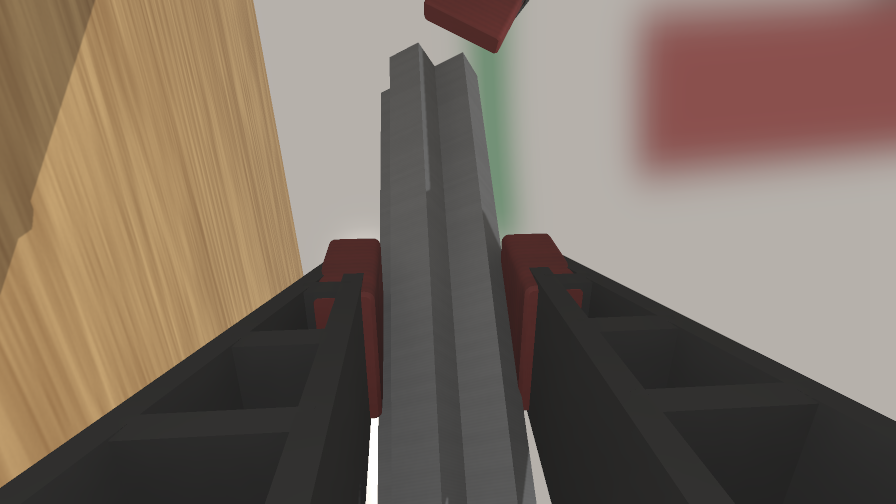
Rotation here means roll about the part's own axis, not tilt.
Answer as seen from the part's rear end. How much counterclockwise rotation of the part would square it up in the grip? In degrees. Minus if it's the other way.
-31
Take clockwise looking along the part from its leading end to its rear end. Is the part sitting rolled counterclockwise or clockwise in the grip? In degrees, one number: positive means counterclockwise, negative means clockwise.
-31
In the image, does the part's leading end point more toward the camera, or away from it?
away
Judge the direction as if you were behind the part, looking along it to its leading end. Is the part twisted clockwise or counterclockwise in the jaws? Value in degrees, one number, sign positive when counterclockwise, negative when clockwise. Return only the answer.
31
